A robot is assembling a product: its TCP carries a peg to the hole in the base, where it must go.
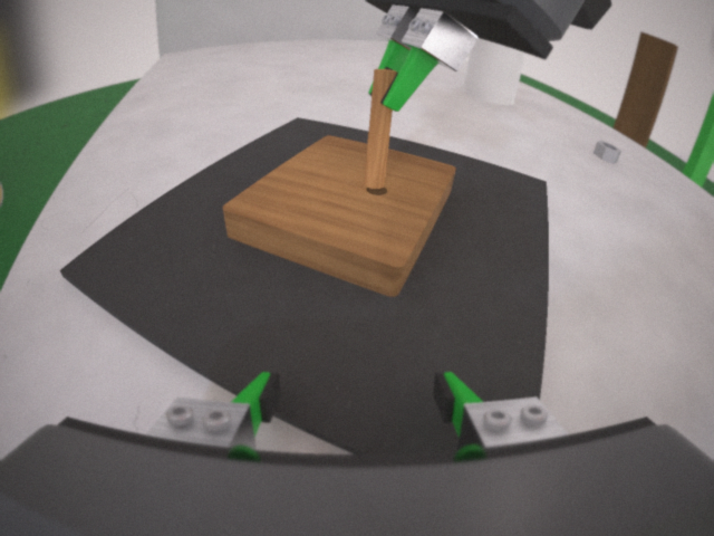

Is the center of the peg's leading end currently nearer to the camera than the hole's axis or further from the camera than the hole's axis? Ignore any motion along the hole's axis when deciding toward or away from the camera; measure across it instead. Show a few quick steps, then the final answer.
Tip at [374, 184], hole at [376, 190]
Gap along the axis ≈ 0.6 mm
Pushed straight in, it lands at [373, 185]
Its miss has a component of 3.8 px further from the camera
Scale that way ≈ 1.02 px/mm
Offset = 3.8 / 1.02 = 3.7 mm
So: further
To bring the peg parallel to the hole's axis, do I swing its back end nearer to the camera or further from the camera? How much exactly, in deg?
nearer, 5 degrees
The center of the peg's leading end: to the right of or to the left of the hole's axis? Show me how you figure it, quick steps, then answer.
Tip at [374, 184], hole at [376, 190]
Gap along the axis ≈ 0.6 mm
Pushed straight in, it lands at [373, 185]
Its miss has a component of 3.4 px to the left
Scale that way ≈ 2.15 px/mm
Offset = 3.4 / 2.15 = 1.6 mm
So: left
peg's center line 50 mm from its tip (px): [384, 78]
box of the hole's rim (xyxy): [366, 185, 387, 195]
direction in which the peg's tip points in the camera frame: [-0.07, 0.81, 0.58]
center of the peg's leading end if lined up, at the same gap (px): [377, 188]
